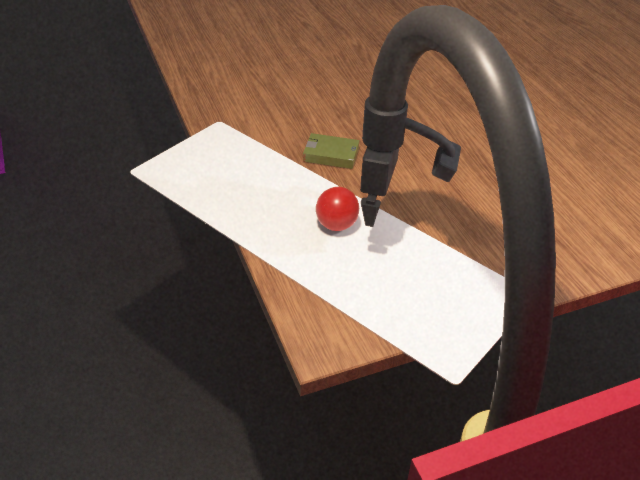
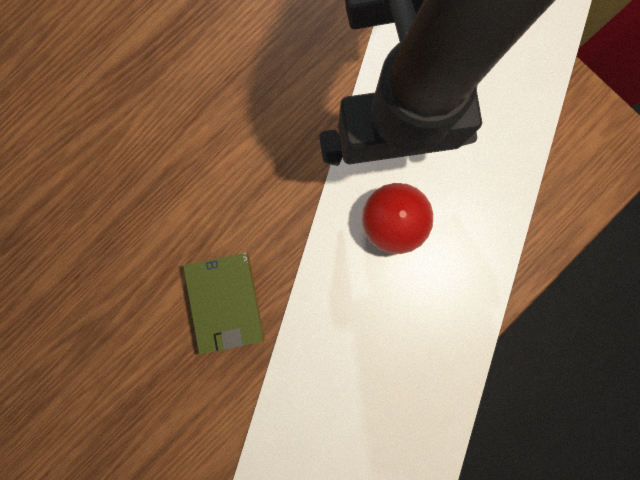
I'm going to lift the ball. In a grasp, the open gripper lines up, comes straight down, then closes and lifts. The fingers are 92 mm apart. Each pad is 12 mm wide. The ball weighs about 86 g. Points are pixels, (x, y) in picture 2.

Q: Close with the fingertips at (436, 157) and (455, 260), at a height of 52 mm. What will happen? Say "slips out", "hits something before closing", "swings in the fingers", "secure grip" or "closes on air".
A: closes on air
